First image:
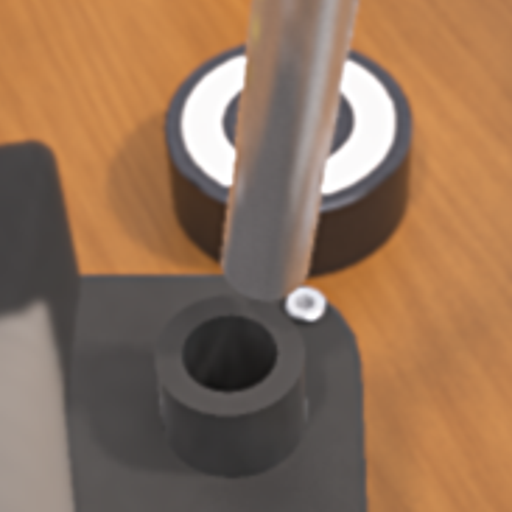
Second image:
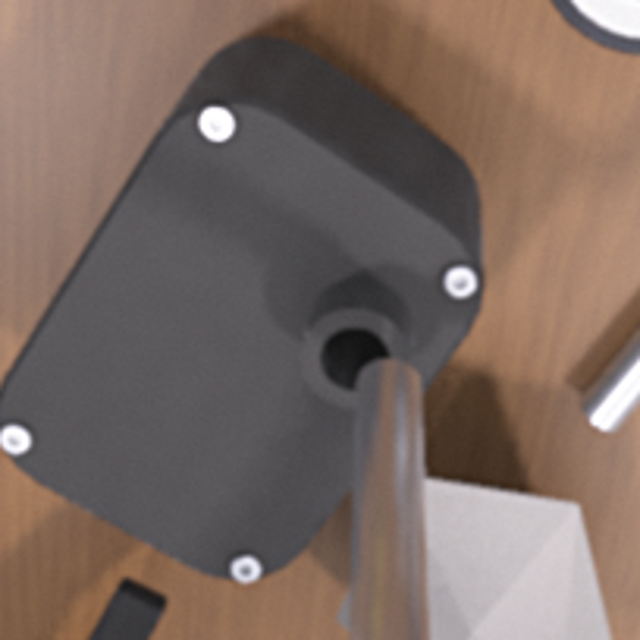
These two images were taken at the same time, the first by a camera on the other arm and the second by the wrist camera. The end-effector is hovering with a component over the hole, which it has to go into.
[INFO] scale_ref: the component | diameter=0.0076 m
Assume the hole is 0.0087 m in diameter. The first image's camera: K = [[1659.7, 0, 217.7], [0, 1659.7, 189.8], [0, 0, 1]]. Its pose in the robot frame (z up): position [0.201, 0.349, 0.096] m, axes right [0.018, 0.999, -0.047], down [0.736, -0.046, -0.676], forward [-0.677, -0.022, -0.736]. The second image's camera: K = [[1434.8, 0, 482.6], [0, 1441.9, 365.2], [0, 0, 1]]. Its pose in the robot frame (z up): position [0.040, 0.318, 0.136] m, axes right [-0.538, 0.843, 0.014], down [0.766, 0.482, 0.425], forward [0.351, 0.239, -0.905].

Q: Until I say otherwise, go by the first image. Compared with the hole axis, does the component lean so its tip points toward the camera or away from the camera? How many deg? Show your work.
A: Tip at (264, 264)
30 mm back along its center line: (299, 30)
If it were straight, that would be at (253, 5)
The difference has a component of 24.7 px toward the camera
At about 9.03 px/mm, that's 24.7 / 9.03 = 2.7 mm
Its rear end leans asin(2.7 / 30) = 5° that way, so its tip points away from the camera
Answer: 5 degrees away

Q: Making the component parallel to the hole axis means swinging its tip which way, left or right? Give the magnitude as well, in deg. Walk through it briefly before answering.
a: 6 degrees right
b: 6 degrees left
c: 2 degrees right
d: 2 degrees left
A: Tip at (264, 264)
30 mm back along its center line: (299, 30)
If it were straight, that would be at (253, 5)
The difference has a component of 44.1 px right
At about 13.54 px/mm, that's 44.1 / 13.54 = 3.3 mm
Its rear end leans asin(3.3 / 30) = 6° that way, so its tip points left
Answer: a

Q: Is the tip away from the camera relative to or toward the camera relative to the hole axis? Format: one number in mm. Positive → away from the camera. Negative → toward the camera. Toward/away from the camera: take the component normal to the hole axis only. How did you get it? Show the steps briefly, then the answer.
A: The first image: tip at (264, 264), hole at (229, 353)
The second image: tip at (388, 385), hole at (355, 359)
Let g be the gap along the axis, d the offset away from the first image's camera, and s the offset to the right in the first image
s ≈ 3.5 mm
In the first image it looks 7.5 mm out along the axis: 0.6 g + 0.8 d - 0.02 s = 7.5
In the second image it looks 2.4 mm out along the axis: 0.43 g - 0.84 d + 0.33 s = 2.4
Solving: g = 8.7 mm, d = 3.0 mm
Answer: 3.0

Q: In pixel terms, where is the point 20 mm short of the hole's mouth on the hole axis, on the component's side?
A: (219, 205)

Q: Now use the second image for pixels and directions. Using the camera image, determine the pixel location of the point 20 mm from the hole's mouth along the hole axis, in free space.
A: (343, 435)

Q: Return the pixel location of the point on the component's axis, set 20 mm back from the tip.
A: (389, 490)

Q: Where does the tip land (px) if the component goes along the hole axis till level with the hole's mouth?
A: (392, 354)

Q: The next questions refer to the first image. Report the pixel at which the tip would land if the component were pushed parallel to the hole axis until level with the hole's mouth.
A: (267, 325)

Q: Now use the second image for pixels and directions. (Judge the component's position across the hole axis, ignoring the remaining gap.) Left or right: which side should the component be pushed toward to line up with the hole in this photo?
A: left

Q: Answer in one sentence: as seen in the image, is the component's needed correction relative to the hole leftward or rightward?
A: Its needed correction is leftward.

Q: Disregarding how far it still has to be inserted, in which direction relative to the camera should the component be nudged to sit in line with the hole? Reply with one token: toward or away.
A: away
